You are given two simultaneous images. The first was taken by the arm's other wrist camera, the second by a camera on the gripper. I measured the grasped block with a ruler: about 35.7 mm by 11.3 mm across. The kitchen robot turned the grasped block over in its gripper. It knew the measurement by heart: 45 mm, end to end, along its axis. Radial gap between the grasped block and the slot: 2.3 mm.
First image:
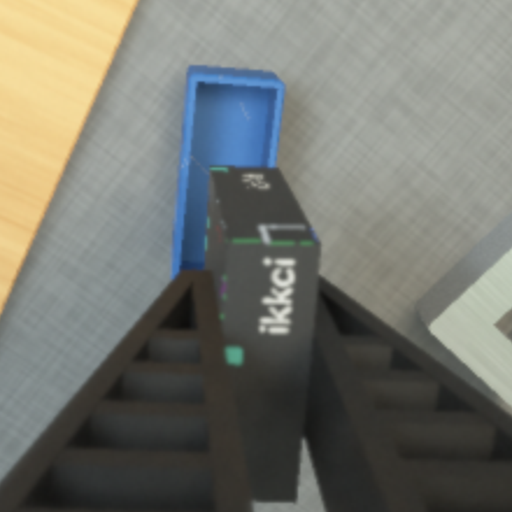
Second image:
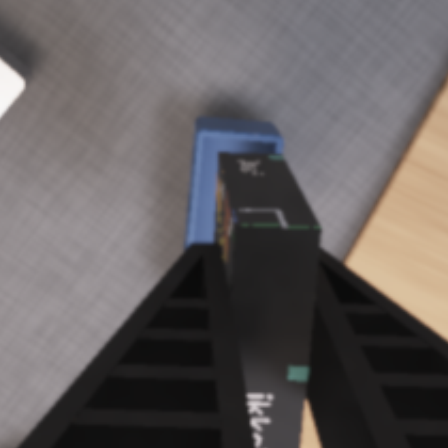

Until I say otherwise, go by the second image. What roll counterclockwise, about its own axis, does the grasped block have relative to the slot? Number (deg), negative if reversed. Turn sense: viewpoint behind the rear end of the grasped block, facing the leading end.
2.5
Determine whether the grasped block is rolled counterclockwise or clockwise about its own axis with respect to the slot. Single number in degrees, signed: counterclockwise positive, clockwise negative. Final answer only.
2.5
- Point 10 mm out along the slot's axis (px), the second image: (233, 243)
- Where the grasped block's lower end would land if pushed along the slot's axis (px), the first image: (224, 218)
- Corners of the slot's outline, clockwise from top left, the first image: (196, 81), (277, 88), (254, 283), (178, 277)
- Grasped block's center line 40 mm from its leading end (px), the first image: (260, 363)
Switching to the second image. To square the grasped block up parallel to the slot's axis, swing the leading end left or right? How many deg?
0.0°
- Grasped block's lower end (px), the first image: (237, 269)
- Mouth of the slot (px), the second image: (230, 229)
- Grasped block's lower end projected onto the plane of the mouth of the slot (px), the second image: (232, 200)
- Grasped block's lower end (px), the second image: (243, 248)
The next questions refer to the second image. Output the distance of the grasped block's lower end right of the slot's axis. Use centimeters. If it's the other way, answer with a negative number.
0.17
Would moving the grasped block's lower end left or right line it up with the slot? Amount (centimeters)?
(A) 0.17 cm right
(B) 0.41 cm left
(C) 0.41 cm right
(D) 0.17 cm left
D
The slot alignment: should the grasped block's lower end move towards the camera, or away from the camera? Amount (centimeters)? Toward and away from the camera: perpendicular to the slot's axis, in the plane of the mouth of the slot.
Away, 0.65 cm
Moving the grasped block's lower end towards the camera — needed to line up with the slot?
No
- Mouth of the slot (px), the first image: (226, 186)
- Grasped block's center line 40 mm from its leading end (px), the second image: (264, 337)
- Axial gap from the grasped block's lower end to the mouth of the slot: 3.41 cm
